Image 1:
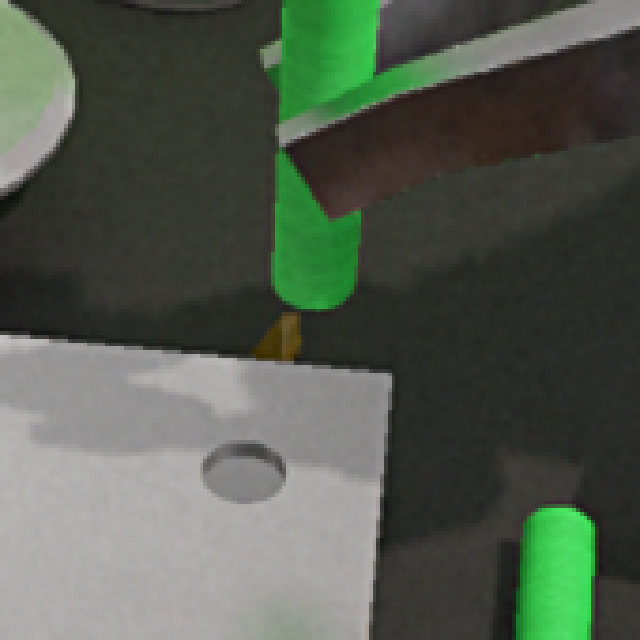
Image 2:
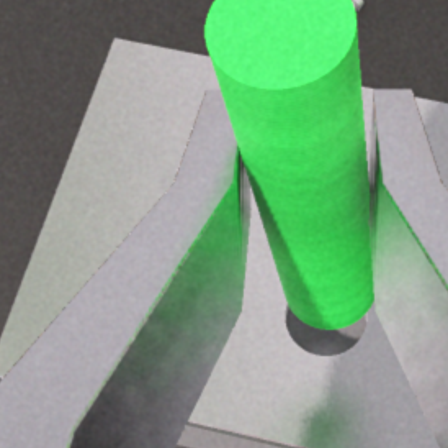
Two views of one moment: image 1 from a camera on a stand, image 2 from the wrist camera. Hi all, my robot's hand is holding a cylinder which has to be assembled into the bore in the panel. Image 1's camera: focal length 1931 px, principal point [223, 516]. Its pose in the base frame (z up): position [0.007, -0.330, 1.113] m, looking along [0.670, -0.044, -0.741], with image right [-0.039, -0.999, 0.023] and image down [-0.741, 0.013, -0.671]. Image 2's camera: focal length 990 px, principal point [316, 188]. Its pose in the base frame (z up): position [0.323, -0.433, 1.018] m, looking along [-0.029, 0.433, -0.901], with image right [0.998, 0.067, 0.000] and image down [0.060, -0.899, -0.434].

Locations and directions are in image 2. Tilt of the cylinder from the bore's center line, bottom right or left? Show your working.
Bottom at [330, 284]
50 mm back along its center line: [305, 156]
If it were straight, that would be at [334, 163]
The difference has a component of 29.6 px left
At about 6.95 px/mm, that's 29.6 / 6.95 = 4.3 mm
Its top leans asin(4.3 / 50) = 5° that way, so its bottom points right
So: Right

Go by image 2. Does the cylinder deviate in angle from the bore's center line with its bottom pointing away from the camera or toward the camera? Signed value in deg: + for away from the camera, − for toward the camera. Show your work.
If it were straight, the cylinder would be seen about 20° from end-on
It's seen about 22° from end-on
Its top leans 22 - 20 = 2° away from the camera, so its bottom points toward the camera
So: -2

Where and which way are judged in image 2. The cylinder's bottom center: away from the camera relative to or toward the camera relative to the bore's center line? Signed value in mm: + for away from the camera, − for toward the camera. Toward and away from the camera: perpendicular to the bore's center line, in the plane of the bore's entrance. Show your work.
Image 2: bottom at [330, 284], bore at [326, 316]
Image 1: bottom at [314, 279], bore at [244, 472]
Let g be the gap along the axis, d the offset away from image 2's camera, and s the offset to the right in image 2
s ≈ 0.8 mm
In image 2 it looks 5.9 mm out along the axis: 0.32 g + 0.95 d = 5.9
In image 1 it looks 41.9 mm out along the axis: 0.69 g - 0.08 d + 0.72 s = 41.9
Solving: g = 58.3 mm, d = -13.4 mm
So: -13.4

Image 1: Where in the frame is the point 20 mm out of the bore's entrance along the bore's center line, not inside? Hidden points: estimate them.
[246, 411]

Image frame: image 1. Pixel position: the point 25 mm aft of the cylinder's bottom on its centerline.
[319, 193]

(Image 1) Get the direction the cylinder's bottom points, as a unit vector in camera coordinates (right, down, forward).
[-0.01, 0.60, 0.80]

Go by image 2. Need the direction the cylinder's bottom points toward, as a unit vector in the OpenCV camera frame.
[0.08, 0.46, 0.89]

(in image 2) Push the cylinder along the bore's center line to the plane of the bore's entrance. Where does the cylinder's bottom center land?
[327, 368]

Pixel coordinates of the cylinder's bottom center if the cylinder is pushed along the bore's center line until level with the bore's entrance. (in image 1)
[299, 467]
